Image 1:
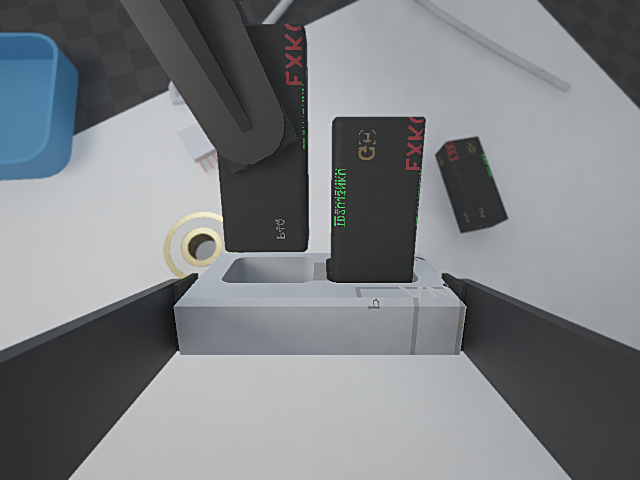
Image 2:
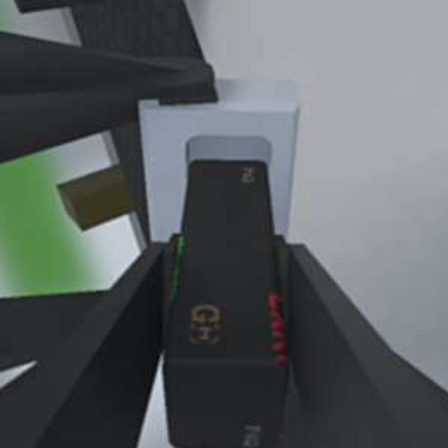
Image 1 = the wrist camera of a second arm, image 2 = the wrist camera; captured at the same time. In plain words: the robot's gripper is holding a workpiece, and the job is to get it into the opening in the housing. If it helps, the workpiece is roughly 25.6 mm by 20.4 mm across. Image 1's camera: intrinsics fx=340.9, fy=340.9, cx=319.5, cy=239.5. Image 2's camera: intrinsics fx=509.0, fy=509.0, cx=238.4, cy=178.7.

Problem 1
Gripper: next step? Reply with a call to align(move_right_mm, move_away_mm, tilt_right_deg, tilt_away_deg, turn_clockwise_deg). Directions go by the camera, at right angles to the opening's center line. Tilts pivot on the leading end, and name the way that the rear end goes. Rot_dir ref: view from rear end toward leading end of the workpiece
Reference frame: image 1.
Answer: align(0.0, 0.0, 0, 0, 0)
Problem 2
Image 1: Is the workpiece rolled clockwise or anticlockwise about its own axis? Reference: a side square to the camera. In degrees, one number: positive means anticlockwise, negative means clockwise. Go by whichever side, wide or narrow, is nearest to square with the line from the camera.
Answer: -8.7
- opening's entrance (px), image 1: (271, 268)
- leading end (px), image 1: (270, 243)
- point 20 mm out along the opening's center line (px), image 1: (268, 210)
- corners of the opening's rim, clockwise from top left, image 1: (236, 257), (314, 257), (313, 282), (218, 282)
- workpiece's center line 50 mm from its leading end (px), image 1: (262, 79)
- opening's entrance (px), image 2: (228, 180)
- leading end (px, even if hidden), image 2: (228, 199)
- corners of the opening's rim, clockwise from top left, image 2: (184, 134), (273, 136), (267, 221), (187, 220)
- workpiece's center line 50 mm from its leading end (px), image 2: (225, 354)
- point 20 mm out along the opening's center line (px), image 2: (227, 224)
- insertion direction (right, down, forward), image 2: [-0.01, -0.55, 0.84]
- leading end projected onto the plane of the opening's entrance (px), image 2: (228, 180)
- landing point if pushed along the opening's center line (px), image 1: (271, 268)
